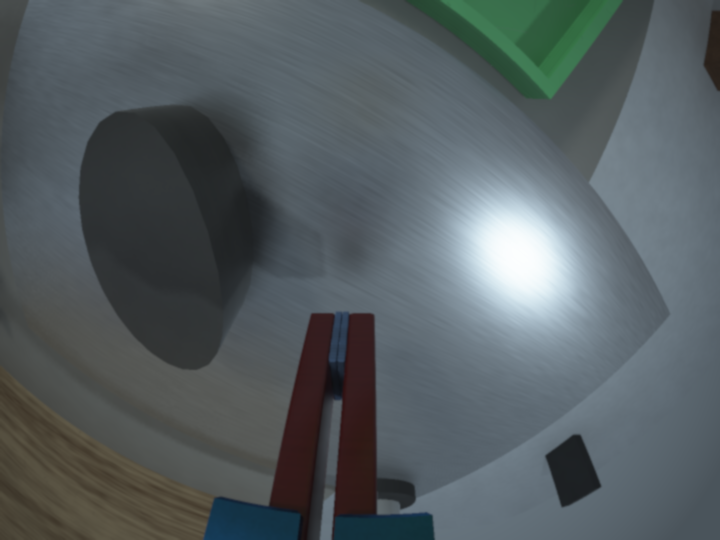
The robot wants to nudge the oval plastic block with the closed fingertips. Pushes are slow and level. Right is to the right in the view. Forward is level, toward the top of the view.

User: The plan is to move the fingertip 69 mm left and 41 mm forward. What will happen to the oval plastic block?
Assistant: It slides, and turns counterclockwise by about 20° (seen from above).

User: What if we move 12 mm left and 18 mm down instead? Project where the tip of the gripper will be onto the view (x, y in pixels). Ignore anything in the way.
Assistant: (318, 305)

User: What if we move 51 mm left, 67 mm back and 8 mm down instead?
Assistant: (262, 402)

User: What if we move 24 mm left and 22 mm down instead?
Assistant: (296, 299)

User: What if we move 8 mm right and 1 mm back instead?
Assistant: (363, 335)

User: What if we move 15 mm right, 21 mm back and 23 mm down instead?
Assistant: (378, 332)
